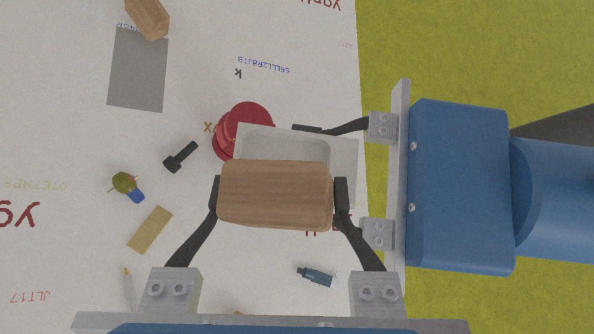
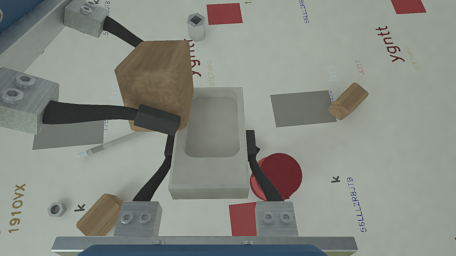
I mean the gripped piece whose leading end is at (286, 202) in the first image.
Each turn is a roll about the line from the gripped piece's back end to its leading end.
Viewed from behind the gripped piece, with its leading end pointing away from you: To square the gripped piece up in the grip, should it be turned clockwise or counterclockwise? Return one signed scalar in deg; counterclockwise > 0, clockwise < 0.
4
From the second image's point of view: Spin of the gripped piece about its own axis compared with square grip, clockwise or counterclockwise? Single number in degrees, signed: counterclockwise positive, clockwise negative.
-4
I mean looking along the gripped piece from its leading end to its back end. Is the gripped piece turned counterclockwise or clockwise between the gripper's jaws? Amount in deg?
counterclockwise, 4°
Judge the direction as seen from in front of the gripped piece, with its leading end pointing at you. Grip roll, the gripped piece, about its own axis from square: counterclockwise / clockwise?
counterclockwise
